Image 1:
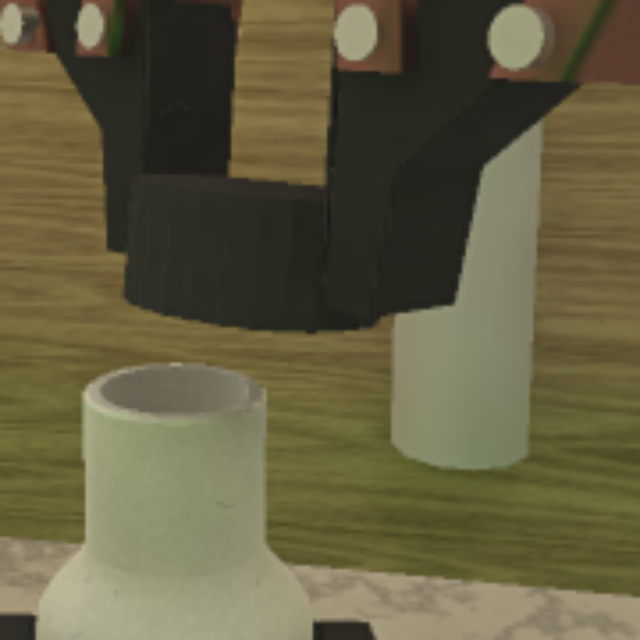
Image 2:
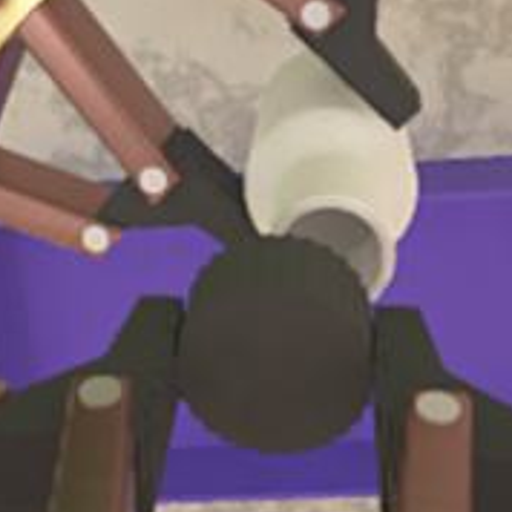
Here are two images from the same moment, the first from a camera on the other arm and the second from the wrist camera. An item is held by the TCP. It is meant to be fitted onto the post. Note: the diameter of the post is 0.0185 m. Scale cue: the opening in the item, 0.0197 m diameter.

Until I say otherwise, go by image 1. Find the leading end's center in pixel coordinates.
x=250, y=306
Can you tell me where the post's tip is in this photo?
x=174, y=389
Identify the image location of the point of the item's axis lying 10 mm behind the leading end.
x=259, y=205
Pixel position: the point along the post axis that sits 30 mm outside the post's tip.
x=174, y=93
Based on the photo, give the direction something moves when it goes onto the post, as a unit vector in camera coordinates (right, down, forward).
[0.00, 0.99, 0.14]
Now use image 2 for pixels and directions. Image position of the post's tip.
x=330, y=256
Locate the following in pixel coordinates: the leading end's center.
x=279, y=313
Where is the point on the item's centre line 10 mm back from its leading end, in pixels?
x=275, y=364
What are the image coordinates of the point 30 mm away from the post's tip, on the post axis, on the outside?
x=330, y=381
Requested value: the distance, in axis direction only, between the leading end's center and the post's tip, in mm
9.3
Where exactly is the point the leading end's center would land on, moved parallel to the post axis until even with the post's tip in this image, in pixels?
x=282, y=279
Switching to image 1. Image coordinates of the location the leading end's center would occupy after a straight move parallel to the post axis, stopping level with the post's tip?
x=249, y=398
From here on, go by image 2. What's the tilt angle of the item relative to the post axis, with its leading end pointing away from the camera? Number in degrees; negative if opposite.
-7
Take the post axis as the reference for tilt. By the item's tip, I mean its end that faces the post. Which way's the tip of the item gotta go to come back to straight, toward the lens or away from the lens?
Away
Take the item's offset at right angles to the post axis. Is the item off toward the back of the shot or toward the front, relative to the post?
Toward the back
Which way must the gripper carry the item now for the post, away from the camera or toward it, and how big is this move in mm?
Toward the camera, 4.1 mm.
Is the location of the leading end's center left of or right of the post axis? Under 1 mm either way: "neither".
Left
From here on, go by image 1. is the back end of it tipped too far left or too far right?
right
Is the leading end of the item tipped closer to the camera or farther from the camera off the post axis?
Closer
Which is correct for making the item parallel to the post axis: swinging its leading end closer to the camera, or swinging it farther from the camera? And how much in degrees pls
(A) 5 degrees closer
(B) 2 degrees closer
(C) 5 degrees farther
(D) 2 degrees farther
C
